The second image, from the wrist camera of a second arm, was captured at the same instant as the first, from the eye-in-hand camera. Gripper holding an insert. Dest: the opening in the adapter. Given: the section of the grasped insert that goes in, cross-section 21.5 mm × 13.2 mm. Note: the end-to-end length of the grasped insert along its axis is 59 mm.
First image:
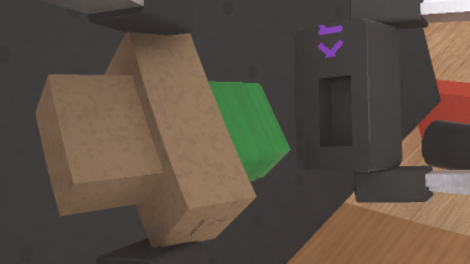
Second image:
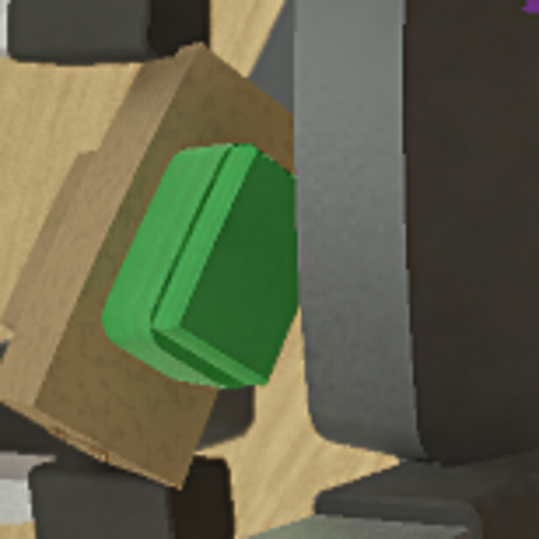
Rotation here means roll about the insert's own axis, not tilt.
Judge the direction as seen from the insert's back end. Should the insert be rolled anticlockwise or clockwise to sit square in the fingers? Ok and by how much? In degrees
32° clockwise
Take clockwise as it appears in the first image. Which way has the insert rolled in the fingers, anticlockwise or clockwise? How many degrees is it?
32° anticlockwise
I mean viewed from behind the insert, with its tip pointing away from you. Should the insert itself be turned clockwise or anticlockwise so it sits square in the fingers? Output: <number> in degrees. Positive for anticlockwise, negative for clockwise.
-32
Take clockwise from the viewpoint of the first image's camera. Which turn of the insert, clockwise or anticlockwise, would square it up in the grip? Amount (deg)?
32° clockwise
